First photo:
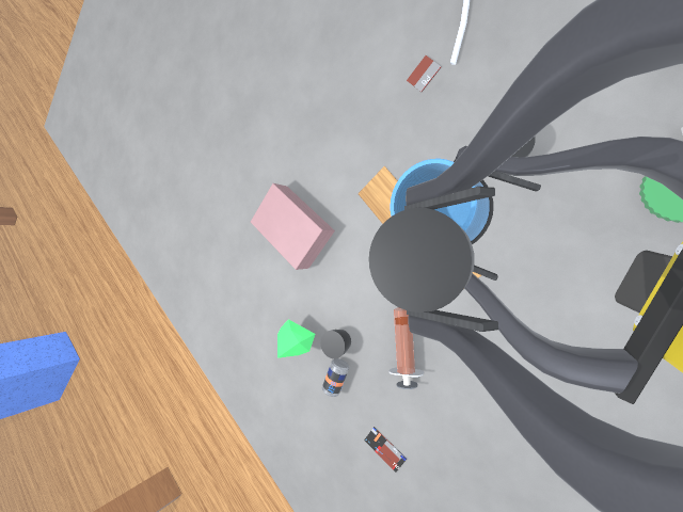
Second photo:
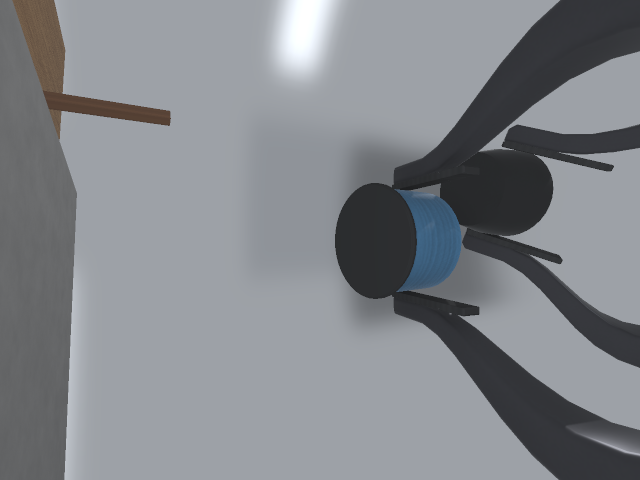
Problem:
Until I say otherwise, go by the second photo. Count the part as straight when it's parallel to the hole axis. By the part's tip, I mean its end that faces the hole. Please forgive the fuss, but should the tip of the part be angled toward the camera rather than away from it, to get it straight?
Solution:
Yes

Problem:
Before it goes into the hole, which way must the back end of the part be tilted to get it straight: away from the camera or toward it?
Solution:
The back end must be tilted 4° away from the camera.

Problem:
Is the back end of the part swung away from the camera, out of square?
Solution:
No

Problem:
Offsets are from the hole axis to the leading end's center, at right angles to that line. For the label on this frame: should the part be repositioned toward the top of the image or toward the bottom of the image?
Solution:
Bottom

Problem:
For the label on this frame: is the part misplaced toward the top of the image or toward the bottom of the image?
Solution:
Top

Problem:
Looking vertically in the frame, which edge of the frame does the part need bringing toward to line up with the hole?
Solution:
The bottom edge

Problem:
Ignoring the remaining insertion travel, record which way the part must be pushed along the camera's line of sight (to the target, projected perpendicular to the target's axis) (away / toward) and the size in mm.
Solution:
Away, 13 mm

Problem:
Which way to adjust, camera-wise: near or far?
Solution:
Far.

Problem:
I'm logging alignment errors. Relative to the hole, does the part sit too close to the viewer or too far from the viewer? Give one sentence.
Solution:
It sits too close to the viewer.
